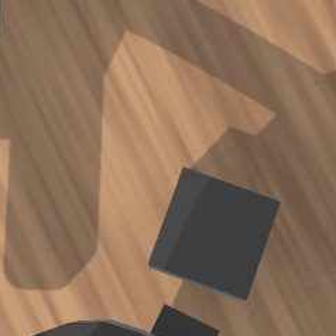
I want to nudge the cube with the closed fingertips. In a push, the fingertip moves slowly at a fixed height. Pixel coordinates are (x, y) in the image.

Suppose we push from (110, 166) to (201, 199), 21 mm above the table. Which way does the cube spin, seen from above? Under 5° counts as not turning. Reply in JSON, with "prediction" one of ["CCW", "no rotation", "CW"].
{"prediction": "CW"}
